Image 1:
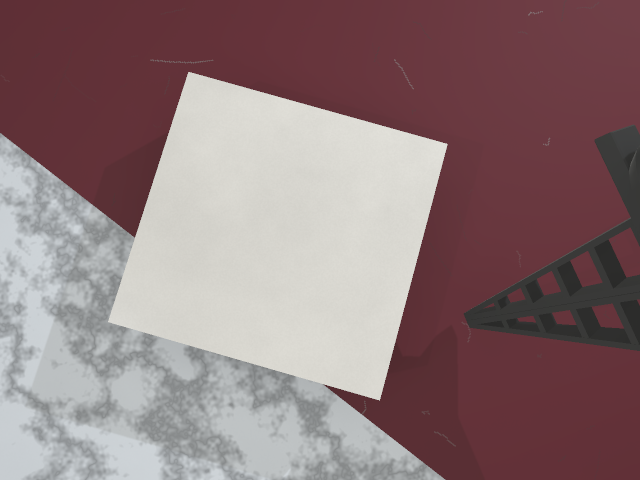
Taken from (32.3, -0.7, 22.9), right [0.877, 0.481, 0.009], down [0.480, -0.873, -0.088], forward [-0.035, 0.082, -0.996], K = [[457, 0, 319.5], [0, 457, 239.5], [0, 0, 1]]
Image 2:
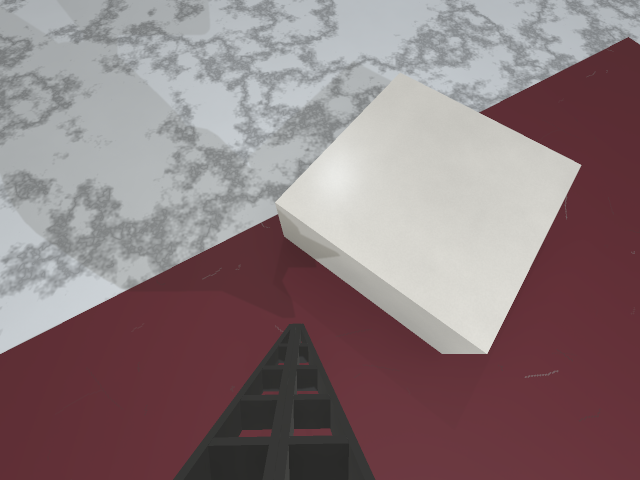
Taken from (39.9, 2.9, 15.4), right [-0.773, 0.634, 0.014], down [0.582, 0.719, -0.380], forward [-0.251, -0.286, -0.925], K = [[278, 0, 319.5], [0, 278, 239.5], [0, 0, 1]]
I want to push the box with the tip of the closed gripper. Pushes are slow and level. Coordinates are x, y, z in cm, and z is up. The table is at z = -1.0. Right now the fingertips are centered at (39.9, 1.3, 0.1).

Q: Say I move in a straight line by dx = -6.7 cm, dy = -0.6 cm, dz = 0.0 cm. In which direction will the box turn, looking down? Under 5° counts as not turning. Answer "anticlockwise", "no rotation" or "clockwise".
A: no rotation

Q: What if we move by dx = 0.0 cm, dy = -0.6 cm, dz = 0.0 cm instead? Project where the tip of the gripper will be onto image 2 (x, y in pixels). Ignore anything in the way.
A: (289, 320)

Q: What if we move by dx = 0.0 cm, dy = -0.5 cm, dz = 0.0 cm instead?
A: (290, 321)

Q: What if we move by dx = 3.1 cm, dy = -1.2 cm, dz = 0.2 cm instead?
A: (233, 350)
